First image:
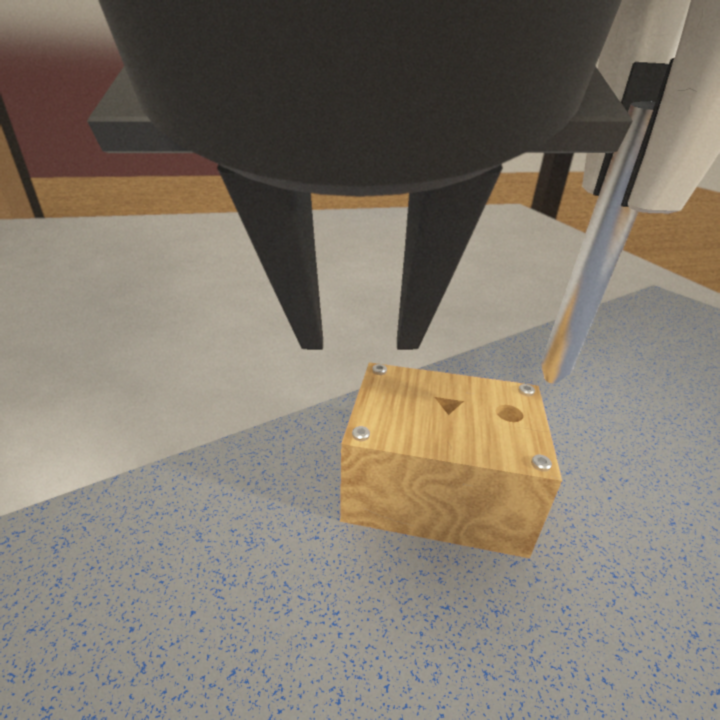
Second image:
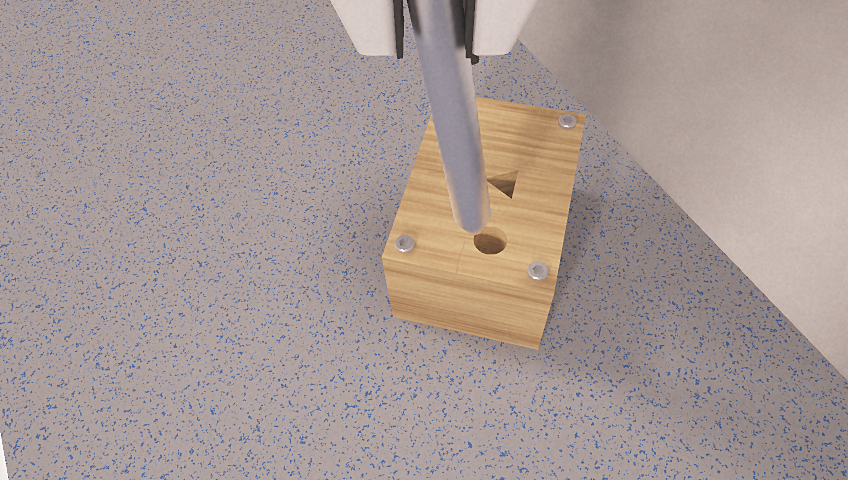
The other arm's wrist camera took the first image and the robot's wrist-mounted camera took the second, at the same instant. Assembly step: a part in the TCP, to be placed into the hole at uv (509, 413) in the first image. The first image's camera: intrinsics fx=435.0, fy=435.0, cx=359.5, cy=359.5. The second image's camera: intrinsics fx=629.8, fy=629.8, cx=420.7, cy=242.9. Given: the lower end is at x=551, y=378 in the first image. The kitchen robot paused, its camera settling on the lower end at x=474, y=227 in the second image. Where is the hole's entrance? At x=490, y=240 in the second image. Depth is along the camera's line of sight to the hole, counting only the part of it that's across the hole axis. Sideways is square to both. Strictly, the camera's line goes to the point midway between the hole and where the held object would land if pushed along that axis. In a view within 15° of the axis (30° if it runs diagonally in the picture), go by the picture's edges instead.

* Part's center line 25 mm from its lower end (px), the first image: x=575, y=316
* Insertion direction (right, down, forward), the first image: [-0.03, 0.84, 0.54]
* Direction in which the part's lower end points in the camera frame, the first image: [0.01, 0.76, 0.65]
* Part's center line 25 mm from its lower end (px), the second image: x=463, y=163
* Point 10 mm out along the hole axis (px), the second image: x=491, y=221
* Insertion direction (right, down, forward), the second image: [0.05, 0.53, 0.85]
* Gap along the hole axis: 19.3 mm
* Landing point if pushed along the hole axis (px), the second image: x=472, y=264
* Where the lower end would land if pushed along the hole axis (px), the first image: x=536, y=422
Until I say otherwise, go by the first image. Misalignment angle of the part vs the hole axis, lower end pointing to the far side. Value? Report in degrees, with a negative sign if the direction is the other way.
+8
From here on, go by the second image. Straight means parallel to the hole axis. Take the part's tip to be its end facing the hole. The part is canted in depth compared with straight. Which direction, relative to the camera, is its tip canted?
Toward the camera
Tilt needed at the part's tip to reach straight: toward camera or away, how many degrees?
Away, 2°
